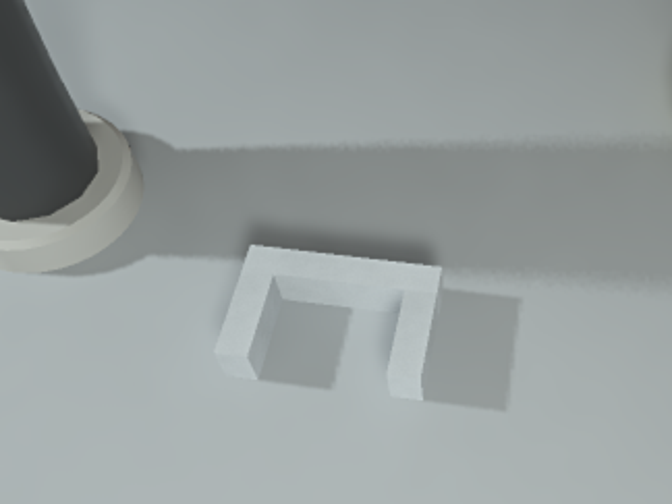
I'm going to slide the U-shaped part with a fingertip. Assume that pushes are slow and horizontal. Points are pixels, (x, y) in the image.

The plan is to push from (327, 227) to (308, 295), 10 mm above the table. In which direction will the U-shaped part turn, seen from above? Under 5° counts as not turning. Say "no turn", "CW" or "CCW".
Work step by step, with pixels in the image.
In the image, it goes mostly down.
The center of mass is at (338, 307).
The push's line passes left of the center of mass.
Pushing down, left of the center of mass, turns it counterclockwise.
Answer: CCW
